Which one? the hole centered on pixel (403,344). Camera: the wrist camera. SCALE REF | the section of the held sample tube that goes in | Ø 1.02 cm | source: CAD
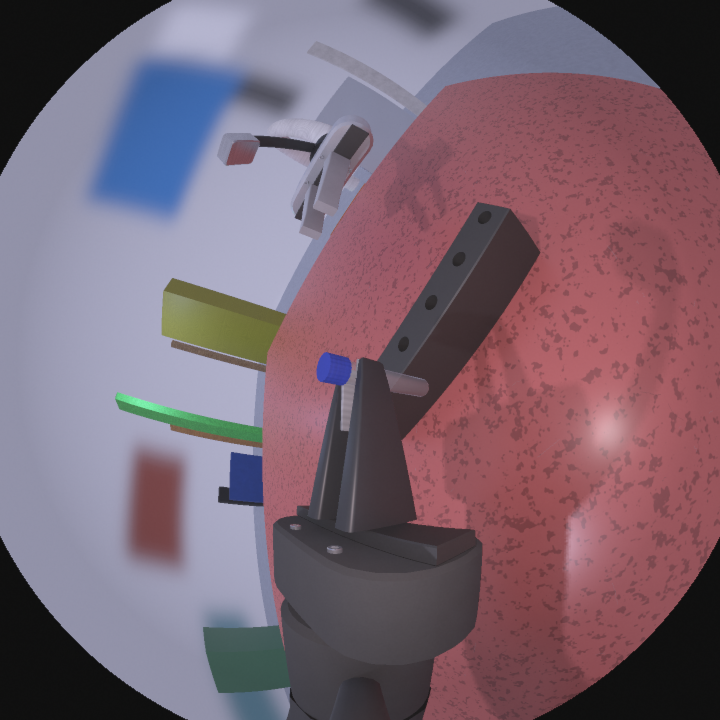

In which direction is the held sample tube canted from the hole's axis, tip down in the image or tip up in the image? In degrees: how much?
1° up
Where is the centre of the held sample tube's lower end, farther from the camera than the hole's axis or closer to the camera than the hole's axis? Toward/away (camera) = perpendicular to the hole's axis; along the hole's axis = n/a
Closer
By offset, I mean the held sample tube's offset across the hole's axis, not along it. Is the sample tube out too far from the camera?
No
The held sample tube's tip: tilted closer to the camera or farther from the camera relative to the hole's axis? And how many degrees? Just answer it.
3° farther
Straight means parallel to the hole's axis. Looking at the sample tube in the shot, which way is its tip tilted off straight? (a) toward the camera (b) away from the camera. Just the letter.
b
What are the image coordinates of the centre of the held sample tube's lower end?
[422, 388]
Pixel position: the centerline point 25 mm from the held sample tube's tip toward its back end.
[390, 381]
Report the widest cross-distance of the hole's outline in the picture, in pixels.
16
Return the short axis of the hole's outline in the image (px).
10
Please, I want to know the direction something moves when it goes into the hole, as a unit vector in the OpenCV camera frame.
[0.82, 0.25, 0.51]
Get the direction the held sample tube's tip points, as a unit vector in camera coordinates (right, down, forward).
[0.81, 0.22, 0.55]
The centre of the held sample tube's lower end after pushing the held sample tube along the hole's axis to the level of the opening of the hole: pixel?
[430, 390]
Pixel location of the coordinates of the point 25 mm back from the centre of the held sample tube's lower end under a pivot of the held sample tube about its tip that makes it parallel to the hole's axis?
[389, 379]
